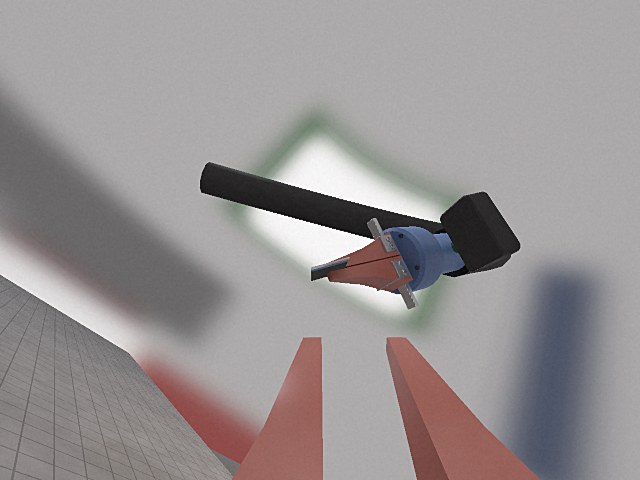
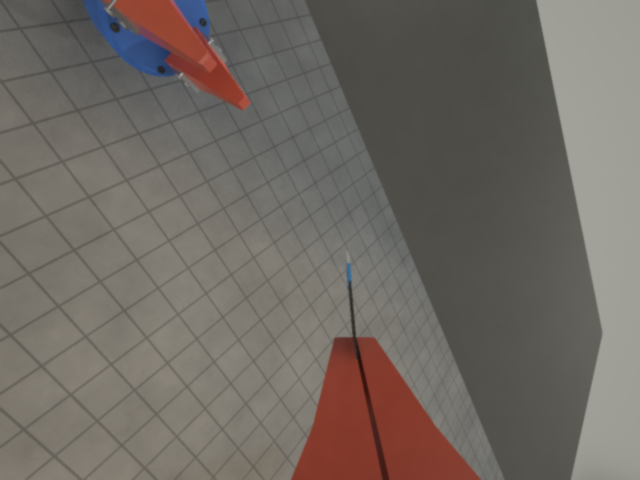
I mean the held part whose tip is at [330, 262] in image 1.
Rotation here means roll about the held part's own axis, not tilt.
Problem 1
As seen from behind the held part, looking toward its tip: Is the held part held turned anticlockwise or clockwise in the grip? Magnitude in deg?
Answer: Anticlockwise, 4.5°
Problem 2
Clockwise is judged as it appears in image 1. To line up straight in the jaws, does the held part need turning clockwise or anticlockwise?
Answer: Anticlockwise
